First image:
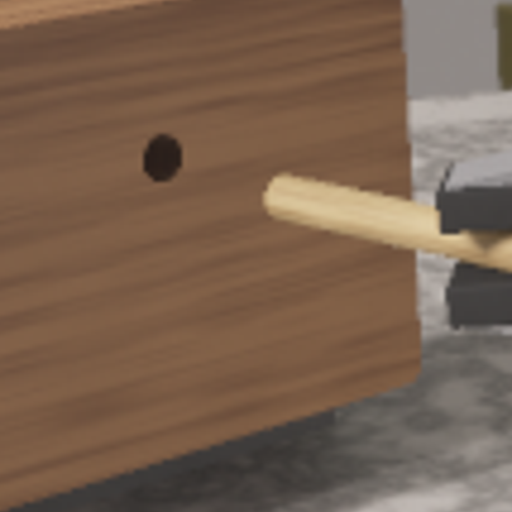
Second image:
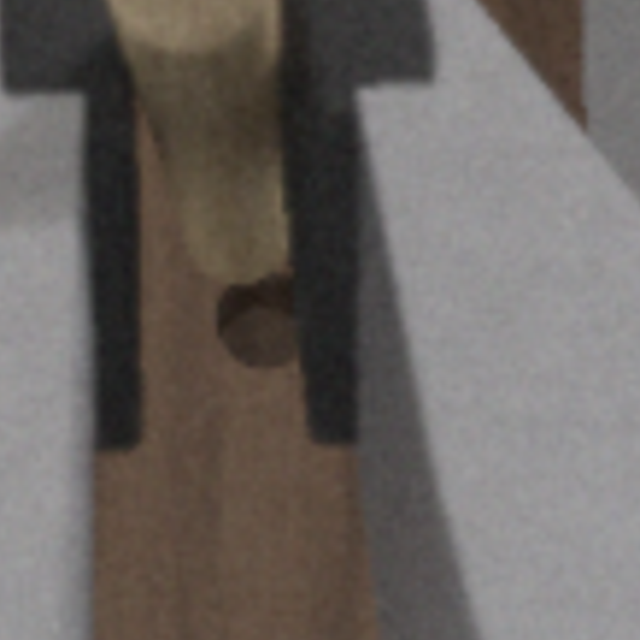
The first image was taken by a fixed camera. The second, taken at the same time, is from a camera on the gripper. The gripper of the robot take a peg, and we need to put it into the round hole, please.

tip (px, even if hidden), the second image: [237, 234]
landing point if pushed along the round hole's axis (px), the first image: [161, 171]
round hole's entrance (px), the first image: [162, 158]
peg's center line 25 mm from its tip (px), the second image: [224, 167]
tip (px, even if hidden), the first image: [280, 196]
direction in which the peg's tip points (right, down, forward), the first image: [-0.74, -0.11, 0.67]

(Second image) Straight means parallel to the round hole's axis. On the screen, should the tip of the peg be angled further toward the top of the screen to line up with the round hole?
No

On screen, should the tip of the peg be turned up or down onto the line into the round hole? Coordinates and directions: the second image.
down
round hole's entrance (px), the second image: [265, 318]
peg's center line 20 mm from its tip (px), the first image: [370, 216]
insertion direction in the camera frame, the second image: [0.04, 0.25, 0.97]
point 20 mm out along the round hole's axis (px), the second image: [267, 270]
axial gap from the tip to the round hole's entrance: 30 mm
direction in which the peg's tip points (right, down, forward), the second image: [0.07, 0.20, 0.98]
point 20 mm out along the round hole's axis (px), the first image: [239, 173]

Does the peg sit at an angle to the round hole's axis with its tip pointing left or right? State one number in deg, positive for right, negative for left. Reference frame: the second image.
1.5
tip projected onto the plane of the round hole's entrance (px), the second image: [238, 313]
